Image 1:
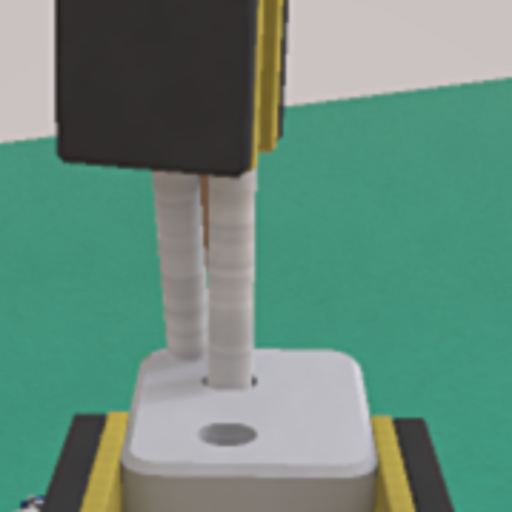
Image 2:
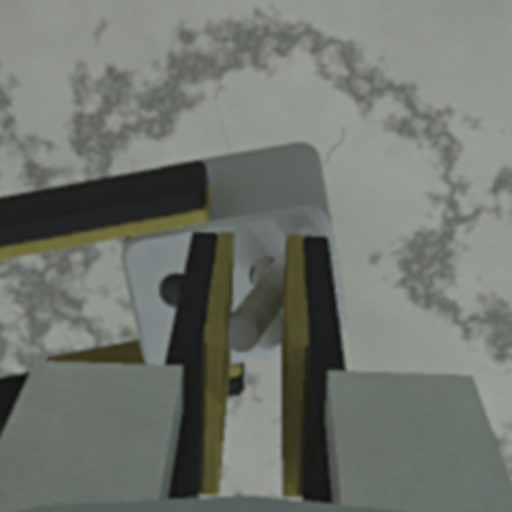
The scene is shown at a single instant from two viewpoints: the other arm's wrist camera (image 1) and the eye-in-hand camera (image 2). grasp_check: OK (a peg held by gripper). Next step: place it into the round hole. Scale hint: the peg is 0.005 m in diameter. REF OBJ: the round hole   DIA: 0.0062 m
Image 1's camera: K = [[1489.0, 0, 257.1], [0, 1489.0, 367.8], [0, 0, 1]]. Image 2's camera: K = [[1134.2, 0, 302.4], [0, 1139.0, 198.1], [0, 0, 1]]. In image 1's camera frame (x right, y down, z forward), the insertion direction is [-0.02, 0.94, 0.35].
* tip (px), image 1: [189, 350]
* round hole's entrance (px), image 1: [227, 434]
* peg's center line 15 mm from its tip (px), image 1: [180, 237]
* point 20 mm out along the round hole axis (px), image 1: [228, 243]
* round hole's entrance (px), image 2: [177, 290]
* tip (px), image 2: [309, 241]
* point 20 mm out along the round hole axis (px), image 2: [166, 338]
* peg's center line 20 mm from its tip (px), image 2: [279, 281]
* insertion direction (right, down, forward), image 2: [-0.02, -0.28, 0.96]
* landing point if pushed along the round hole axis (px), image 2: [309, 239]
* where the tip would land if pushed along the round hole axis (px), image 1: [189, 356]

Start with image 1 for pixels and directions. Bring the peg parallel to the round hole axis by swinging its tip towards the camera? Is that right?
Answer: yes

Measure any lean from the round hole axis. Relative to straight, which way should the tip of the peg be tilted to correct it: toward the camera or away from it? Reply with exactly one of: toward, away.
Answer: toward

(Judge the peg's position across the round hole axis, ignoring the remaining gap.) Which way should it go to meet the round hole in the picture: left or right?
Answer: Right

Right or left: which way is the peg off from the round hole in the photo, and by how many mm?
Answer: Left, 4.1 mm

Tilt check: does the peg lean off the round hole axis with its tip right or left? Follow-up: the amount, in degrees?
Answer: 4° right

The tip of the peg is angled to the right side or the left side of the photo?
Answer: It is angled to the right side.

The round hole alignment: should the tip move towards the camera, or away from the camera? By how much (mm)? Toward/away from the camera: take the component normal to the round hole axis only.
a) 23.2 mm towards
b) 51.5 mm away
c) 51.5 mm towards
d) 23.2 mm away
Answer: a
